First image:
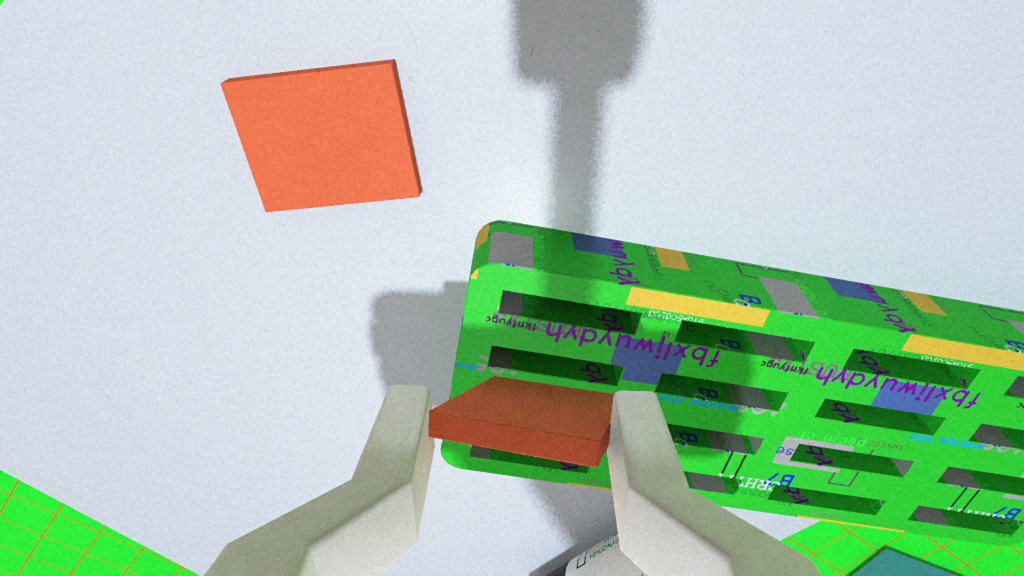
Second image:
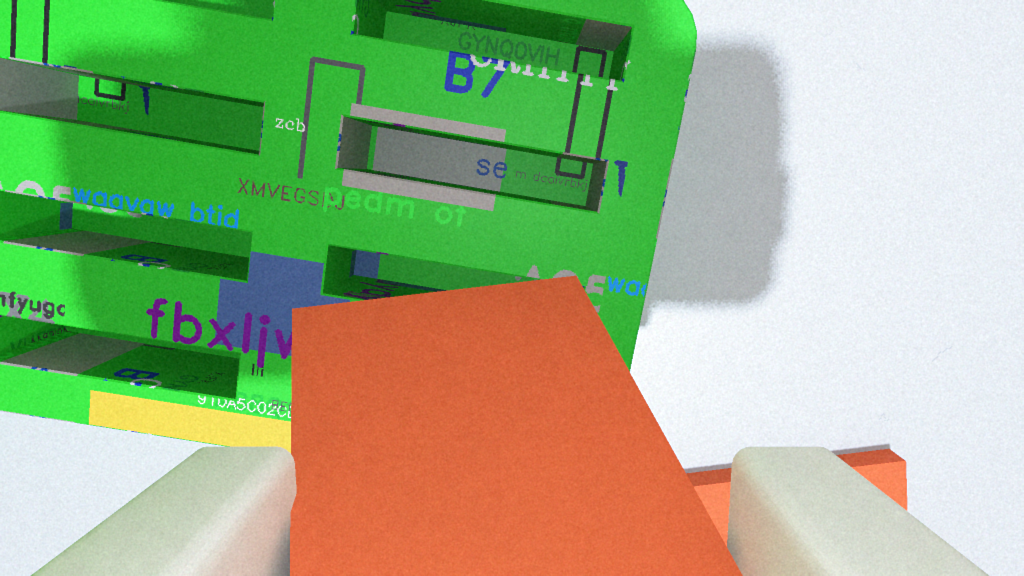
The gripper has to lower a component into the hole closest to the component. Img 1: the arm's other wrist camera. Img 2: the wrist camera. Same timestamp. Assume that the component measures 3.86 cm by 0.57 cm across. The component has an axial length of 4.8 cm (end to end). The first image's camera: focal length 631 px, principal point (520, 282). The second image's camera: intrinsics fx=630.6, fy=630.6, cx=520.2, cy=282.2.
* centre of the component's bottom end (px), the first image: (557, 395)
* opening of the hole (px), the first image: (555, 366)
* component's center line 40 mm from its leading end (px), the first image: (519, 429)
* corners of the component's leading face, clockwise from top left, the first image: (494, 375), (625, 395), (623, 415), (492, 395)
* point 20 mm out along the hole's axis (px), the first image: (557, 412)
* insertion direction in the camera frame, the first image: [0.02, -0.52, 0.86]
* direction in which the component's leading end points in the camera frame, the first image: [0.27, -0.02, 0.96]
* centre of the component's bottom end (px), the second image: (442, 306)
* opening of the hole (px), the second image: (452, 290)
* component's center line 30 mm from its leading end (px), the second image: (492, 492)
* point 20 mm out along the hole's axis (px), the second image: (436, 319)
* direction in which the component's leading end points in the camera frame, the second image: [-0.27, -0.61, 0.75]
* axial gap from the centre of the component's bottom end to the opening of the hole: 0.0128 m
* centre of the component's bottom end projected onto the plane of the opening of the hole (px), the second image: (452, 289)
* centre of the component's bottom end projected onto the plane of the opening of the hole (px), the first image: (556, 367)
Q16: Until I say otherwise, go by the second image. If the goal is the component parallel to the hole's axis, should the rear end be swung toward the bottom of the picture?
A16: no
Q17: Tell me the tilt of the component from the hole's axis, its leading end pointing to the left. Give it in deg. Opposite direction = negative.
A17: 15
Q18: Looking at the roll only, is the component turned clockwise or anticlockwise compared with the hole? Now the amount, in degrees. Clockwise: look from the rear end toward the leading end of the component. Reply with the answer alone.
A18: anticlockwise, 10°
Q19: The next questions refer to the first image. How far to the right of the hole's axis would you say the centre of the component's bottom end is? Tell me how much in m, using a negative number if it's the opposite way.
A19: 0.0001
